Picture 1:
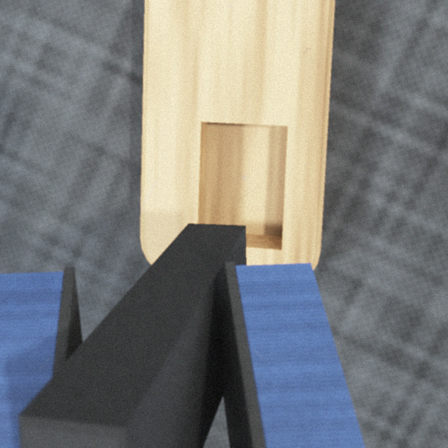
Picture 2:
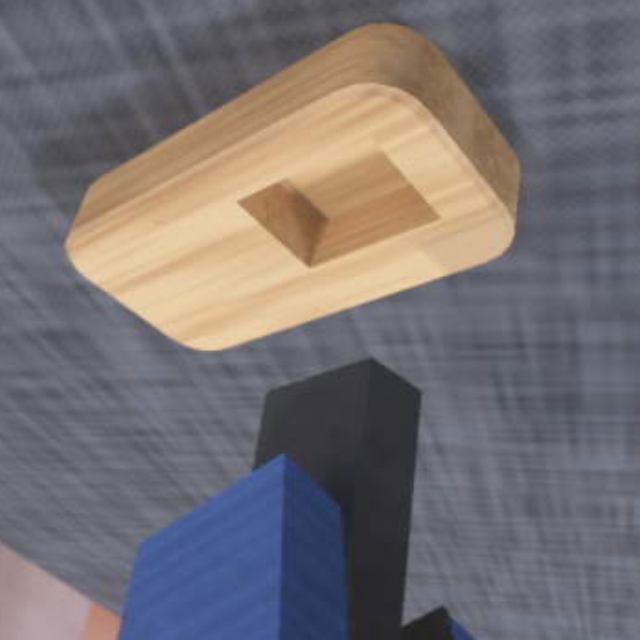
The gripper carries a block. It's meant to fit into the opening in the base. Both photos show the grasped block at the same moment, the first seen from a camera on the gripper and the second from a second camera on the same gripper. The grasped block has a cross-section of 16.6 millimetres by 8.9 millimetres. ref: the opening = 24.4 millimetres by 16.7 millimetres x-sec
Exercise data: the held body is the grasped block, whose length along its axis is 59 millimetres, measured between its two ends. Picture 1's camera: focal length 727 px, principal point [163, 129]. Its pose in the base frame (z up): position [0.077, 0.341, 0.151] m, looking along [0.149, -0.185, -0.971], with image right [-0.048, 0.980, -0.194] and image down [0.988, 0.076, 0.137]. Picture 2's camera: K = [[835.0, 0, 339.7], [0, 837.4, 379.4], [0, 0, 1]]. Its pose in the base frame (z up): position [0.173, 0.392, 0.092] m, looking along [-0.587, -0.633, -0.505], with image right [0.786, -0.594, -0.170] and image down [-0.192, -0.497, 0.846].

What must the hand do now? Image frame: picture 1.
Swing the block's tail end 4 degrees right, pivoting on its leading end. Twist it 3 degrees clockwise, as seen from its tail end. Move the block 7 mm toward the top of the picture. Then guide it straight in.
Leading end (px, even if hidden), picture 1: [218, 275]
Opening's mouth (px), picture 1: [241, 185]
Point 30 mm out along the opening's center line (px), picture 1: [223, 227]
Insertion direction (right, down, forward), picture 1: [0.19, -0.14, 0.97]
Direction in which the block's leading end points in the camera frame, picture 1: [0.27, -0.14, 0.95]
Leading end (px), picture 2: [342, 387]
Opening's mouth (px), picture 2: [336, 209]
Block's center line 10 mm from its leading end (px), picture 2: [331, 467]
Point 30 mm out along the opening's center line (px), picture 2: [294, 392]
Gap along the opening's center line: 31 mm
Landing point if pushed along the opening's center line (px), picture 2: [380, 193]
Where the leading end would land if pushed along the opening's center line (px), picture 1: [237, 223]
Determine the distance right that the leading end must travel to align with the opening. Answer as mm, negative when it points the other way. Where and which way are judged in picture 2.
-6
